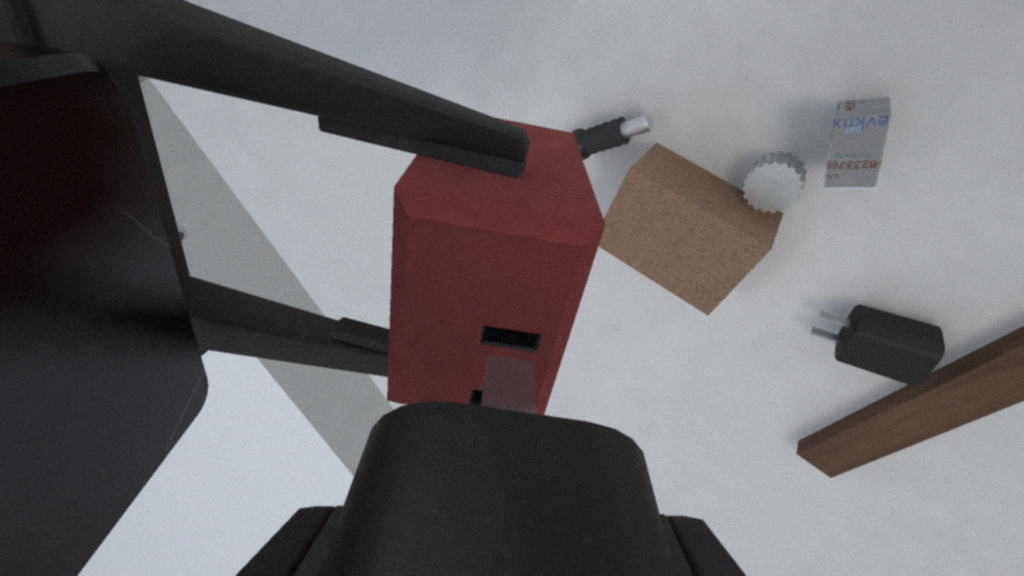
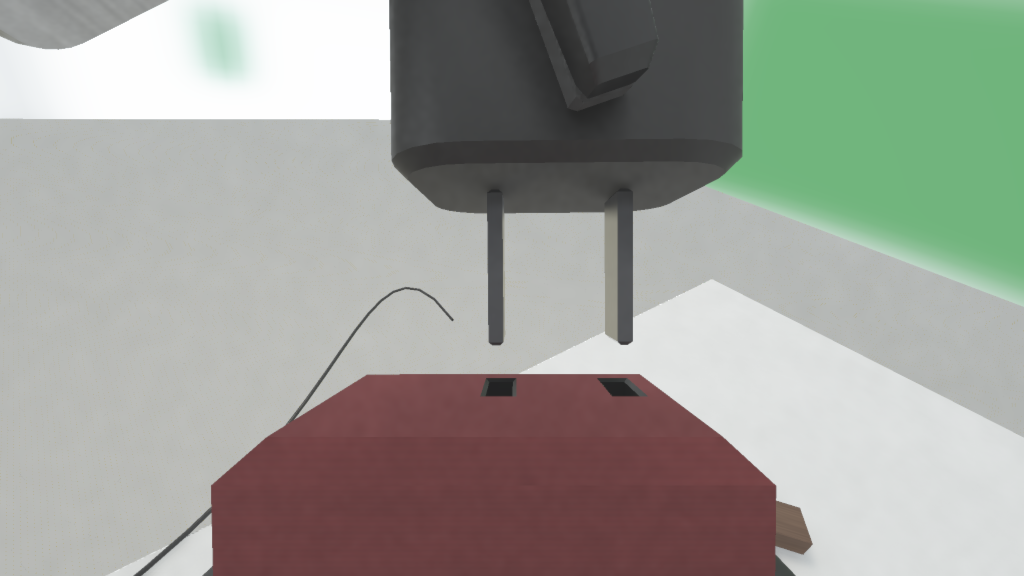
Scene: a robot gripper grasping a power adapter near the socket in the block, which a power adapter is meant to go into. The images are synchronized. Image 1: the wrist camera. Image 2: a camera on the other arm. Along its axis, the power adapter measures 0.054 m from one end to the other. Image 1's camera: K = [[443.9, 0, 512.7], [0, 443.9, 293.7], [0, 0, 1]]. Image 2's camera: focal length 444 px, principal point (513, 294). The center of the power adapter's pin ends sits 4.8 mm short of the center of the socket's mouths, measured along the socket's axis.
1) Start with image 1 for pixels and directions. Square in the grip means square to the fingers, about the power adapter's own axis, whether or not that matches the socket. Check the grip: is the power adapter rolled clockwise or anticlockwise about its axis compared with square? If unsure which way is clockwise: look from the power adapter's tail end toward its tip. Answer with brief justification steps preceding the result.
Across its tip, its midline runs from (480, 390) to (524, 397)
Square in the fingers, that would run from (480, 393) to (525, 394)
So it's rolled about 10° clockwise
Answer: clockwise
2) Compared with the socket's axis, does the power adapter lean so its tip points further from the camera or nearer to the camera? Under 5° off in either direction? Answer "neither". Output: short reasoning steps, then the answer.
Tip at (502, 394)
20 mm back along its center line: (494, 537)
If it were straight, that would be at (493, 537)
The difference has a component of 0.5 px nearer to the camera
At about 5.17 px/mm, that's 0.5 / 5.17 = 0.1 mm
Its tail end leans asin(0.1 / 20) = 0° that way
Answer: neither
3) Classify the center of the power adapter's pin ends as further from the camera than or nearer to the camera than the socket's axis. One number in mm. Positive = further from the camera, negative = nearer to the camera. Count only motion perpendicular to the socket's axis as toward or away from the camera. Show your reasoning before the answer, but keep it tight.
Image 1: tip at (502, 394), socket at (503, 371)
Image 2: tip at (557, 341), socket at (559, 386)
Let g be the gap along the axis, d the offset away from image 1's camera, and s the offset to the right in image 1
s ≈ 0.1 mm
In image 1 it looks 3.1 mm out along the axis: 0.69 g + 0.73 d = 3.1
In image 2 it looks 4.6 mm out along the axis: 0.97 g + 0.05 d + 0.22 s = 4.6
Solving: g = 4.7 mm, d = -0.2 mm
Answer: -0.2
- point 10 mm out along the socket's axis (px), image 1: (499, 424)
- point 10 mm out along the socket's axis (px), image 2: (559, 291)
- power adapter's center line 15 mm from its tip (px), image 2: (556, 198)
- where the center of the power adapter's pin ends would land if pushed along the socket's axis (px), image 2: (557, 386)
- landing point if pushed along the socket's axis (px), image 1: (503, 370)
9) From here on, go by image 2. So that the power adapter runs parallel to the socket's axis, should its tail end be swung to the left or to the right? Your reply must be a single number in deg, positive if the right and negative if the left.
0
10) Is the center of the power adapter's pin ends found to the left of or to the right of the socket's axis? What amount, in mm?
0.2 mm left
